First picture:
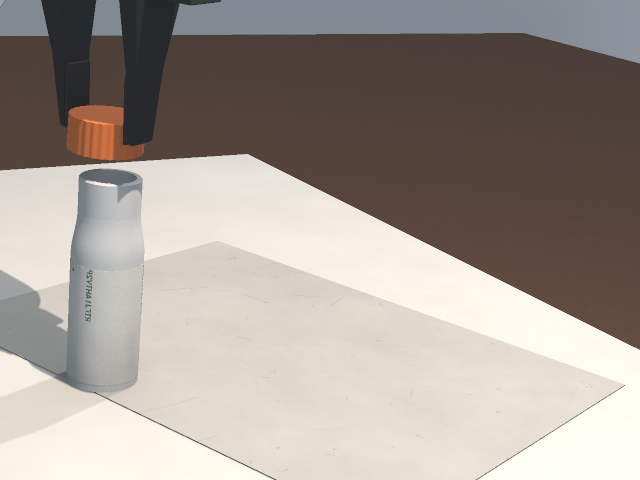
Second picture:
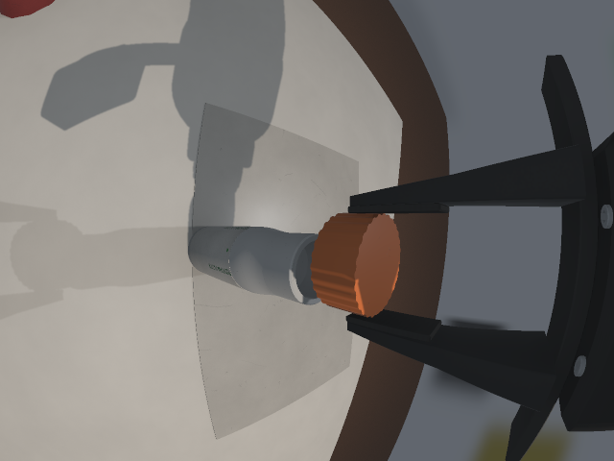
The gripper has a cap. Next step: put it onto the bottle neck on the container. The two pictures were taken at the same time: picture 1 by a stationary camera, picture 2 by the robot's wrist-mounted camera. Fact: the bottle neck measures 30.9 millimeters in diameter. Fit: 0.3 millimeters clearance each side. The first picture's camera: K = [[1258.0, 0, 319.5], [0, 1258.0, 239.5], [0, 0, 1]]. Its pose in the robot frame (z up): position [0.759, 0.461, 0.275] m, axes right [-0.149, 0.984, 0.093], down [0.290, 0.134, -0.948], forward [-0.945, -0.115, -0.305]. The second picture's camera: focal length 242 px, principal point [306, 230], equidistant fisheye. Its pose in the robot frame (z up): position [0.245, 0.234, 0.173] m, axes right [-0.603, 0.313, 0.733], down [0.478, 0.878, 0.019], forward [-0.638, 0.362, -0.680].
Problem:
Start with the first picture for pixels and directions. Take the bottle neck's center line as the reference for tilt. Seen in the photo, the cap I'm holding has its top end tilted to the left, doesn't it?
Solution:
No
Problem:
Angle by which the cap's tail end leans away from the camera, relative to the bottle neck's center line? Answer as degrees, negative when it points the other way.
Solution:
-1
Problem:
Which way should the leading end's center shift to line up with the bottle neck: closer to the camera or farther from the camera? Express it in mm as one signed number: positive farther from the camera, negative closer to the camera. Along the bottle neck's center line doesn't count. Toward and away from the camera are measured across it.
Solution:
-4.3
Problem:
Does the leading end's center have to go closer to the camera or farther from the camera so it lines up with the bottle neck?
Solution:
Closer
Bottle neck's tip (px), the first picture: [111, 176]
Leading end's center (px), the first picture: [105, 149]
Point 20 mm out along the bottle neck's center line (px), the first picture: [112, 136]
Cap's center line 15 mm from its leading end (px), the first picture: [107, 119]
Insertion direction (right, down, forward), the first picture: [-0.09, 0.95, 0.31]
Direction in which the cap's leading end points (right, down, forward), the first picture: [-0.12, 0.94, 0.32]
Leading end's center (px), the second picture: [342, 260]
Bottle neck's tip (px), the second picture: [316, 270]
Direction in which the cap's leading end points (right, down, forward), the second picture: [-0.73, -0.05, 0.68]
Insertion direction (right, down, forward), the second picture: [-0.73, -0.02, 0.68]
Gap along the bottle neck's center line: 12.5 mm
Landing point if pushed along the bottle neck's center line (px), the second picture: [317, 257]
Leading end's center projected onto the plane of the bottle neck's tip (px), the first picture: [104, 173]
